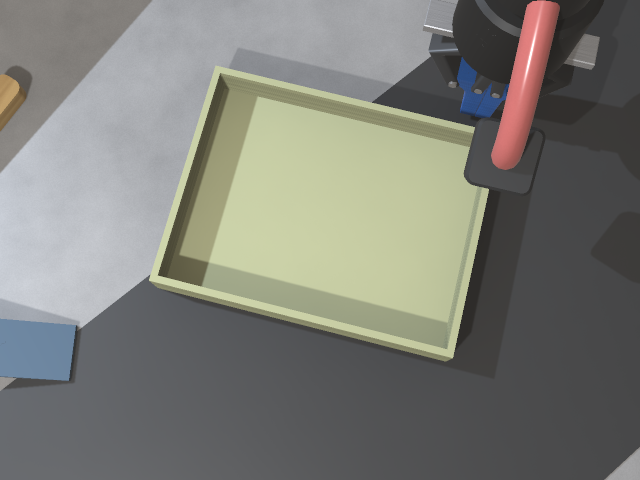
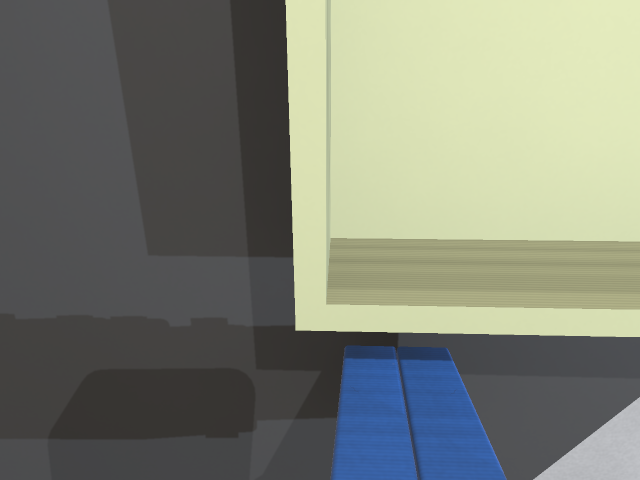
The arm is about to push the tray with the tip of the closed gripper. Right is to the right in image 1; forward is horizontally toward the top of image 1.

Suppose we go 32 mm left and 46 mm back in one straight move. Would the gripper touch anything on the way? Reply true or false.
true
